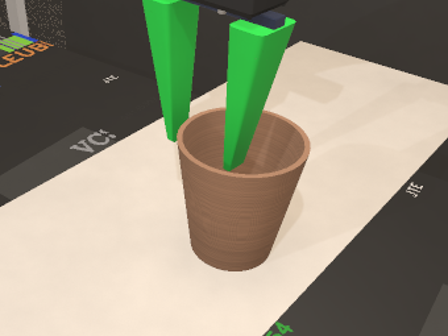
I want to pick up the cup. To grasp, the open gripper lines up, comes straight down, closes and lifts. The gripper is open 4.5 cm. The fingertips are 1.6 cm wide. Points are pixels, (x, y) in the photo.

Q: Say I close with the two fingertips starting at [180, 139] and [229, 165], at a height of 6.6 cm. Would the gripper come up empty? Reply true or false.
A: false
